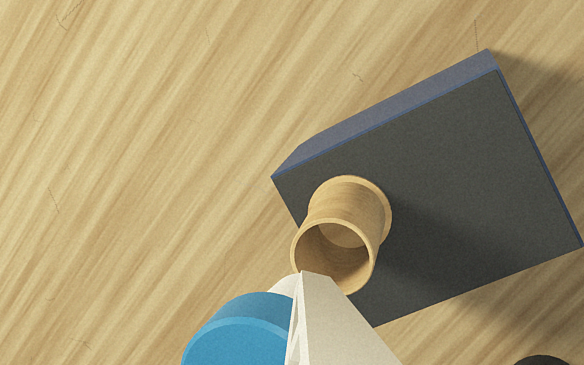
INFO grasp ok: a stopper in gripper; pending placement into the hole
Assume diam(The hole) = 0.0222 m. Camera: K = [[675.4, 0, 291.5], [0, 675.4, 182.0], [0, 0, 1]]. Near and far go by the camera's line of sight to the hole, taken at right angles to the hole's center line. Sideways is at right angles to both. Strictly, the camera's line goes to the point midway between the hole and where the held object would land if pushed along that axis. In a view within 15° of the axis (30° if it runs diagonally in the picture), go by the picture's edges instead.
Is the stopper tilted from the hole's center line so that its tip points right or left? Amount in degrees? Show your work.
Tip at (305, 309)
20 mm back along its center line: (279, 349)
If it were straight, that would be at (287, 353)
The difference has a component of 8.7 px left
At about 4.76 px/mm, that's 8.7 / 4.76 = 1.8 mm
Its rear end leans asin(1.8 / 20) = 5° that way, so its tip points right
Answer: Right, 5°
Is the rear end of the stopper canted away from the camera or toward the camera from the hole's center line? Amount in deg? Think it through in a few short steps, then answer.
If it were straight, the stopper would be seen about 29° from end-on
It's seen about 30° from end-on
Its rear end leans 30 - 29 = 1° away from the camera, so its tip points toward the camera
Answer: Away, 1°
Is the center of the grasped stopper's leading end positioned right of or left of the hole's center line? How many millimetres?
Left, 0.9 mm
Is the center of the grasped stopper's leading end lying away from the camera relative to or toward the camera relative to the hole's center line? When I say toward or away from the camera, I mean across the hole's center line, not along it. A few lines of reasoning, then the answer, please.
Tip at (305, 309), hole at (331, 258)
Gap along the axis ≈ 36.2 mm
Pushed straight in, it lands at (330, 252)
Its miss has a component of 4.7 px toward the camera
Scale that way ≈ 3.16 px/mm
Offset = 4.7 / 3.16 = 1.5 mm
Answer: Toward
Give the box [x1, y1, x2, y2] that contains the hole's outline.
[294, 222, 369, 293]
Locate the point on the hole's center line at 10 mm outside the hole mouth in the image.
(325, 272)
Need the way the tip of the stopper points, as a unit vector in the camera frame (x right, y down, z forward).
[0.30, -0.24, 0.92]
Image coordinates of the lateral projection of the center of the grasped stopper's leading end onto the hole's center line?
(307, 316)
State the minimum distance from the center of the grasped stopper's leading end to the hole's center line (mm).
1.8 mm
